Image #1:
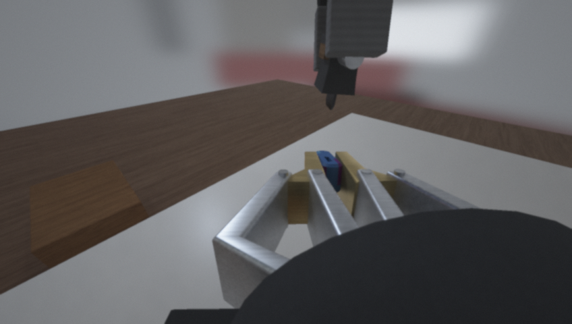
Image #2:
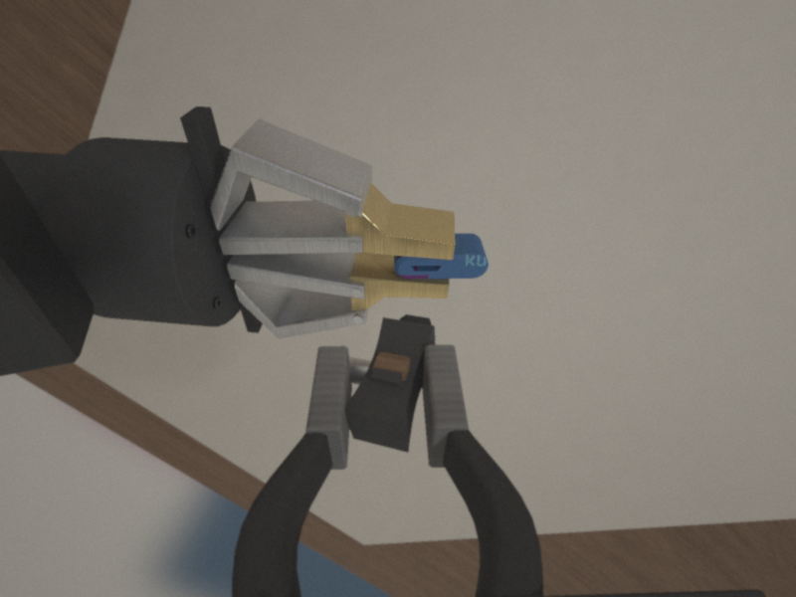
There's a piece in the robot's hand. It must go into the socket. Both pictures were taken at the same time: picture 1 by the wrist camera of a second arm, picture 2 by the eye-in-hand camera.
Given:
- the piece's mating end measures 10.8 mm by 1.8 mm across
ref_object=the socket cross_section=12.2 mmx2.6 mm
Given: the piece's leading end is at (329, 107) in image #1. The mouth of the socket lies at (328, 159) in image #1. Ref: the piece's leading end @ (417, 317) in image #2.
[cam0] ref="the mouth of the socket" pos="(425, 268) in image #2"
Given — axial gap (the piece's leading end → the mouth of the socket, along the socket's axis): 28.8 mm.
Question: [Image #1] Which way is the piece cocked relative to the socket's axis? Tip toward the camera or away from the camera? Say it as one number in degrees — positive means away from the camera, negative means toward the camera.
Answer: 17

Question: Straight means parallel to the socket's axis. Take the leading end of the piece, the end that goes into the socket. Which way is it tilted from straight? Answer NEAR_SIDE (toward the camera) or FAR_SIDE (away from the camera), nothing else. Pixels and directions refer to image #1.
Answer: FAR_SIDE

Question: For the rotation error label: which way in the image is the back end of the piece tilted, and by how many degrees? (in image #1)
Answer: Right, 9°

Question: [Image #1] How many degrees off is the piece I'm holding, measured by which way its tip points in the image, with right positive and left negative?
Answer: -9°

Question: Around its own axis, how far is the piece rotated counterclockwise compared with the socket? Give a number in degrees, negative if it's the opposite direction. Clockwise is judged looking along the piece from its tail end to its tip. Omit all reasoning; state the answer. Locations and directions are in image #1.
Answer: 6

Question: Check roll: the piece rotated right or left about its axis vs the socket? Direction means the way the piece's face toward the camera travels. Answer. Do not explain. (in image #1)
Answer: Right

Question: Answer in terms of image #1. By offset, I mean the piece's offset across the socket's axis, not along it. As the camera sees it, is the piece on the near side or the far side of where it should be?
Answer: the near side

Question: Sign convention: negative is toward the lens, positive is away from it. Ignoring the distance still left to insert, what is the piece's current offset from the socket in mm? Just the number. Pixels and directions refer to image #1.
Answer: -5

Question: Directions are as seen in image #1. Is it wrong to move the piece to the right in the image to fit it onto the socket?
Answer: No

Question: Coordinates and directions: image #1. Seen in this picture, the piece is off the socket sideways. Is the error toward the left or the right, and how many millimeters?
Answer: Toward the left, 1 mm
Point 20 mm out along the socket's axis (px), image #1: (330, 124)
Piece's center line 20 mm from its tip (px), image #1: (338, 64)
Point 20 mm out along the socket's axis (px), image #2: (430, 303)
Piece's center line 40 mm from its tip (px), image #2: (378, 427)
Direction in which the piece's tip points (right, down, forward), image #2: [0.29, -0.70, 0.65]
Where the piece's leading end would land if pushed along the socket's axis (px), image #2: (412, 264)
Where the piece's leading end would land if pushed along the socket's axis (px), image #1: (326, 161)

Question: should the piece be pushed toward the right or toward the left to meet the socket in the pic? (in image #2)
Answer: toward the right
